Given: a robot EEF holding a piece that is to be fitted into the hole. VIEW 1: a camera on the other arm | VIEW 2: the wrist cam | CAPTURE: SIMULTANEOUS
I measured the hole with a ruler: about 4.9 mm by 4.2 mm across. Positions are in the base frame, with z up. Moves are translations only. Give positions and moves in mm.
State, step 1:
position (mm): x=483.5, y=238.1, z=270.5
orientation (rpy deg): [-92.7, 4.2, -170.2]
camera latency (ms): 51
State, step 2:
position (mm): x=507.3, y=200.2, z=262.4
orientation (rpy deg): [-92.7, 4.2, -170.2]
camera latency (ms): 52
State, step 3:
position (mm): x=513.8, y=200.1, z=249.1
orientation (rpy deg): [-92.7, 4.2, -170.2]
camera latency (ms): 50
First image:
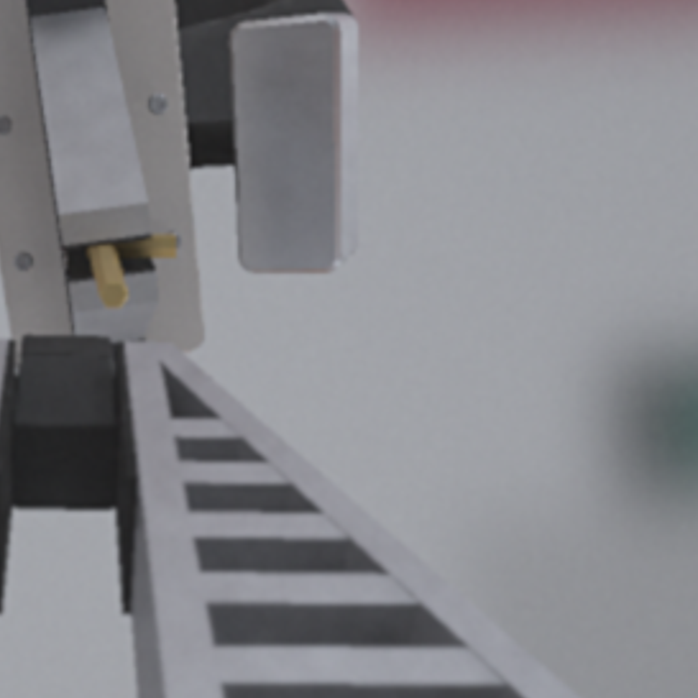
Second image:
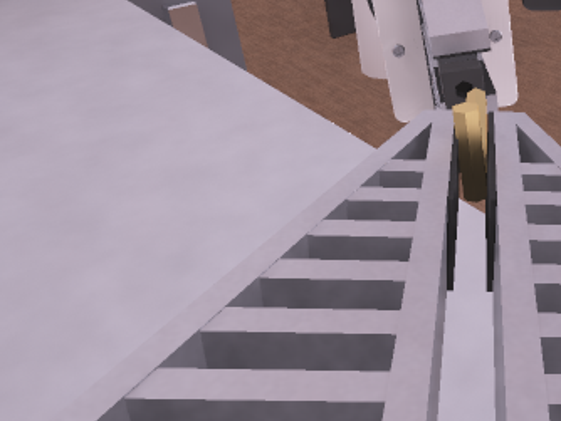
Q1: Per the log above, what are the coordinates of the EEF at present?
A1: x=513.8, y=200.1, z=249.1
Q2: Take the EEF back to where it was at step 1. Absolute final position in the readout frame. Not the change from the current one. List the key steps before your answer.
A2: Now at x=513.8, y=200.1, z=249.1
Move by x=-30.3, y=38.0, z=21.4
x: 513.8 - 30.3 = 483.5
y: 200.1 + 38.0 = 238.1
z: 249.1 + 21.4 = 270.5
Answer: x=483.5, y=238.1, z=270.5
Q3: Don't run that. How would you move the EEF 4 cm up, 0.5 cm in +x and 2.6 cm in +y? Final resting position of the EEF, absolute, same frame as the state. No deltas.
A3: x=518.8, y=226.1, z=289.1
